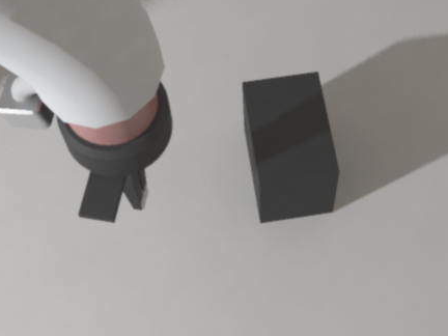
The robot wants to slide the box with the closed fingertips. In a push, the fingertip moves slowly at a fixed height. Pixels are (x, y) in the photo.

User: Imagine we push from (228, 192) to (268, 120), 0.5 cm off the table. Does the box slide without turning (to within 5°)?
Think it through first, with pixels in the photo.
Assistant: In the photo, it goes mostly up.
The center of mass is at (288, 149). Projected to the push's height, it's at (287, 167).
The push's line passes left of the center of mass.
Pushing up, left of the center of mass, turns it clockwise.
Answer: No.
